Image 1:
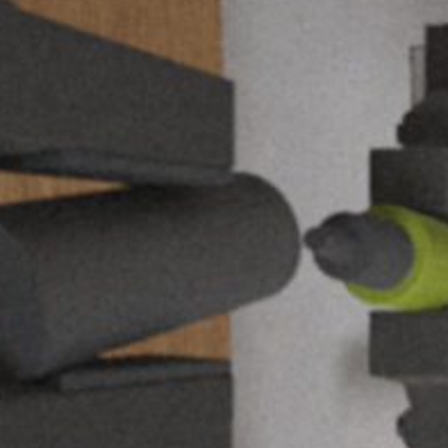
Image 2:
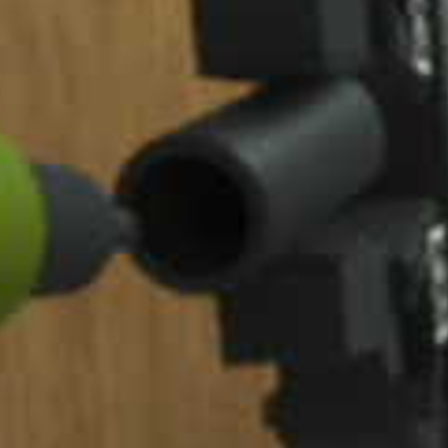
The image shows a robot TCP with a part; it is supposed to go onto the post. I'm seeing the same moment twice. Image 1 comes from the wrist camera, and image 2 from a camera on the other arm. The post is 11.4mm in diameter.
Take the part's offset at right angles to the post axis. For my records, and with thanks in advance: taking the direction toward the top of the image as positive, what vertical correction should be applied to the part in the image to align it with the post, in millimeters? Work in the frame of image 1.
+2 mm
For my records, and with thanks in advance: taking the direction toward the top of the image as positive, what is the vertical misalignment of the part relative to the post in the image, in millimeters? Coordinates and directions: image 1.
-2 mm
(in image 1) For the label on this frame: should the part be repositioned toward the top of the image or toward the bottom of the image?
Top
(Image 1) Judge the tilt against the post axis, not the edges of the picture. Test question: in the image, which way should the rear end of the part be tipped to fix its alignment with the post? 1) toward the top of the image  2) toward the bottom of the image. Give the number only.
1
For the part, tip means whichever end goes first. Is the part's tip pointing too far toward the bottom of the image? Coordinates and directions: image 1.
No
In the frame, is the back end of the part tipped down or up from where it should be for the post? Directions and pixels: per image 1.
down
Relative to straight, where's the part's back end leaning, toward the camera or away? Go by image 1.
It's leaning away from the camera.
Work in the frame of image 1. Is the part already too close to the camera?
No
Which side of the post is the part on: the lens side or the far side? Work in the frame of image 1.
the far side
